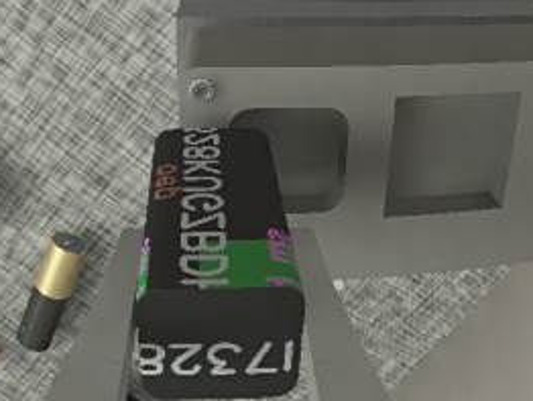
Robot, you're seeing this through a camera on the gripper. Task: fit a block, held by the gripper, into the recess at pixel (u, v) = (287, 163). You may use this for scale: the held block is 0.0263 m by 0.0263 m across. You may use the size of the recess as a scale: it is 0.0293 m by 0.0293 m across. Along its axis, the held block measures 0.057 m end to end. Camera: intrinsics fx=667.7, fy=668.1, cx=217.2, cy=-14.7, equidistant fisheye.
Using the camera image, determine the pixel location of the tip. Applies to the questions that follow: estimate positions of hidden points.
(211, 178)

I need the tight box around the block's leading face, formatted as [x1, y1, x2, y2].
[153, 127, 269, 224]

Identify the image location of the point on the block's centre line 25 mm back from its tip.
(214, 239)

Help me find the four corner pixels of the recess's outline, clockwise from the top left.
(227, 108), (350, 106), (342, 212), (227, 214)

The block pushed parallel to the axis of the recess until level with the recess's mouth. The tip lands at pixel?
(212, 163)

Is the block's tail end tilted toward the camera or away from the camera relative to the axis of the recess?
Away

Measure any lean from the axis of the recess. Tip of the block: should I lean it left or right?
Right.

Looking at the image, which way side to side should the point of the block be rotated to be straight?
Right

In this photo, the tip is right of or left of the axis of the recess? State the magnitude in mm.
18.3 mm left

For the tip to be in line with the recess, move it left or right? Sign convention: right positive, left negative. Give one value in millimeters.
18.3
